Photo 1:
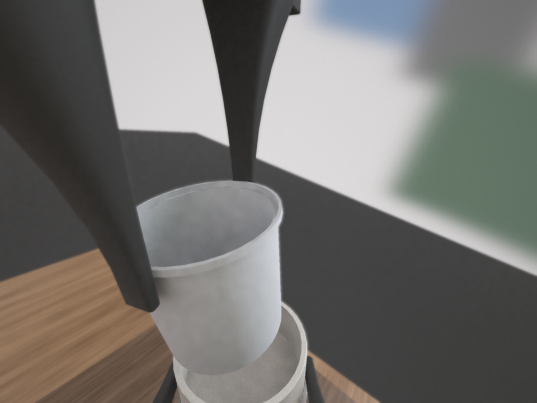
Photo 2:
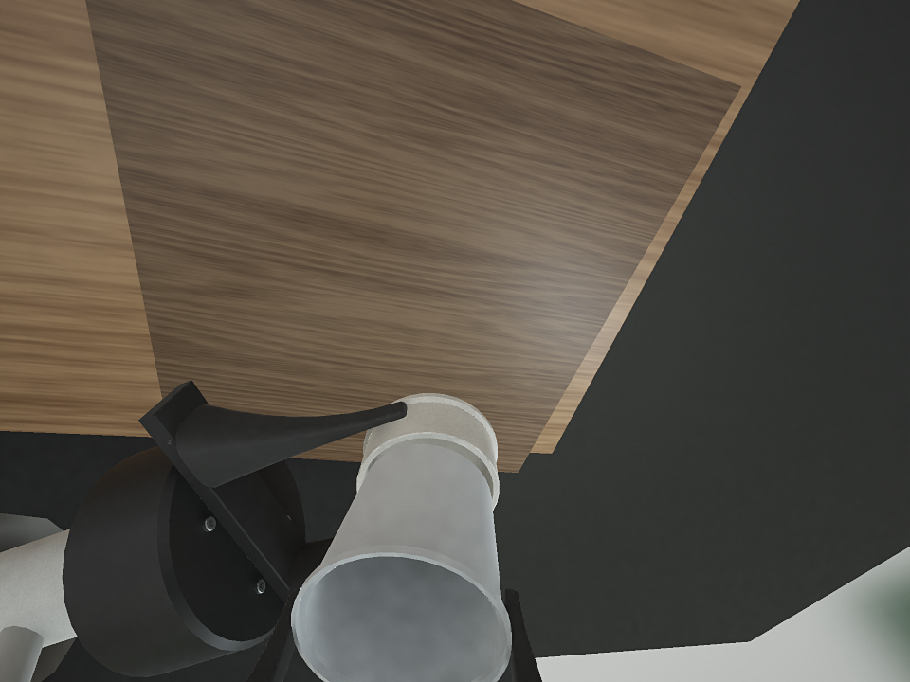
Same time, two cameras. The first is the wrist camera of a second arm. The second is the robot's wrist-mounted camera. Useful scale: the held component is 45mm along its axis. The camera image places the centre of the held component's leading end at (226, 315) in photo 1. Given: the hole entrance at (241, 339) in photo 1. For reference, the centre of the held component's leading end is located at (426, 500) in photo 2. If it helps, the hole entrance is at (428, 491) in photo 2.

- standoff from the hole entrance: 1.00 cm
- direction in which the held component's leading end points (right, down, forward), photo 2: [0.07, -0.33, 0.94]
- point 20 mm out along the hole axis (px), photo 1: (239, 300)
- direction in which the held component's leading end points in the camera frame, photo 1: [0.10, 0.89, 0.44]
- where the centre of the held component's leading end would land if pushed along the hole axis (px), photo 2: (428, 478)
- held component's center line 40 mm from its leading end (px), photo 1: (202, 225)

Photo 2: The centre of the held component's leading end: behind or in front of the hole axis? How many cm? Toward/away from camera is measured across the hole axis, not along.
in front, 0.60 cm
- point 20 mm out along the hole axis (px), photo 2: (424, 539)
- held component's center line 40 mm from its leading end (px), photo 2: (403, 619)

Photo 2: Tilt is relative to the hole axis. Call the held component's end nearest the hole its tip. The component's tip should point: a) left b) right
a

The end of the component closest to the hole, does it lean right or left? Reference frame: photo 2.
It leans right.
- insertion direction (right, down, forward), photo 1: [0.00, 0.91, 0.41]
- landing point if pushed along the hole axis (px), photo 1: (228, 334)

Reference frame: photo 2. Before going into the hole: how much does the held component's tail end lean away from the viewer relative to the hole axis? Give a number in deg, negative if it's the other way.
-4

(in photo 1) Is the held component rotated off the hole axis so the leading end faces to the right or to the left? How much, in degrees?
right, 6°

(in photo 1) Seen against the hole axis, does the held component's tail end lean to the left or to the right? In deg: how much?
left, 6°

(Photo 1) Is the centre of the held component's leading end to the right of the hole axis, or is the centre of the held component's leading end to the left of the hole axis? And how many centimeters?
left, 0.51 cm

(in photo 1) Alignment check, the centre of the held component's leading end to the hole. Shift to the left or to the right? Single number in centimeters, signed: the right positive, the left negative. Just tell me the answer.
+0.51
